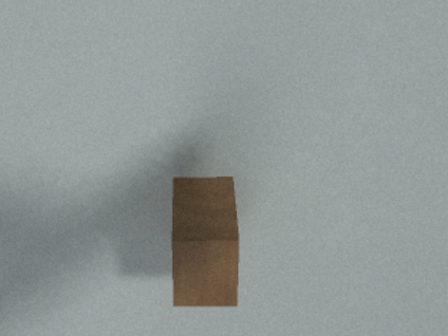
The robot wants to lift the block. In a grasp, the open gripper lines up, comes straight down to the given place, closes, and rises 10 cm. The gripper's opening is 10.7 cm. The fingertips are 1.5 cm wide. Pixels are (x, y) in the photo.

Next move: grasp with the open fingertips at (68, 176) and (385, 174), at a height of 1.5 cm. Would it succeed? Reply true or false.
false
